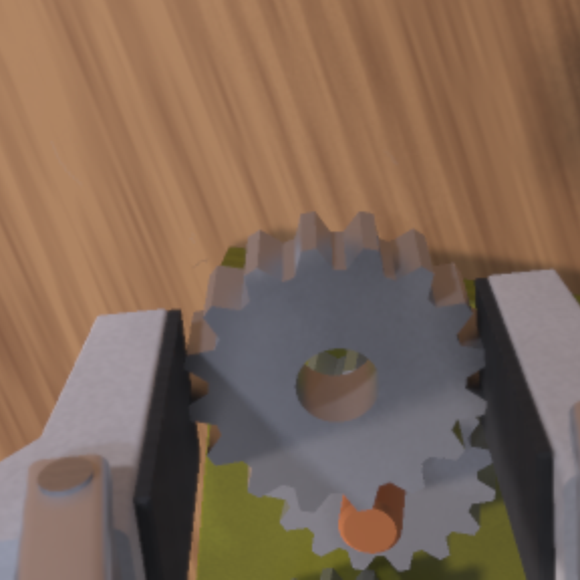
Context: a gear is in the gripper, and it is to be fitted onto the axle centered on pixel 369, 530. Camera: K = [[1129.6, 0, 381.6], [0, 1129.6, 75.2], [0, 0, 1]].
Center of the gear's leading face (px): (335, 341)
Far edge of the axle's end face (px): (365, 552)
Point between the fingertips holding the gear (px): (335, 366)
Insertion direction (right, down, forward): [0.08, -0.30, 0.95]
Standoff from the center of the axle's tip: 7 mm
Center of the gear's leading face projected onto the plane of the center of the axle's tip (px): (342, 311)
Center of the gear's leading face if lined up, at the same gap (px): (364, 568)
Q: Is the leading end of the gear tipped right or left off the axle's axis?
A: Left
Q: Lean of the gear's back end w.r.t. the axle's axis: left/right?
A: Right
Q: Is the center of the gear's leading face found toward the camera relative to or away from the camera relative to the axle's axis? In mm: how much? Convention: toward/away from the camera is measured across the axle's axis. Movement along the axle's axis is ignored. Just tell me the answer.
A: 32 mm toward
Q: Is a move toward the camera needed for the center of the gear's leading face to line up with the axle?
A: No
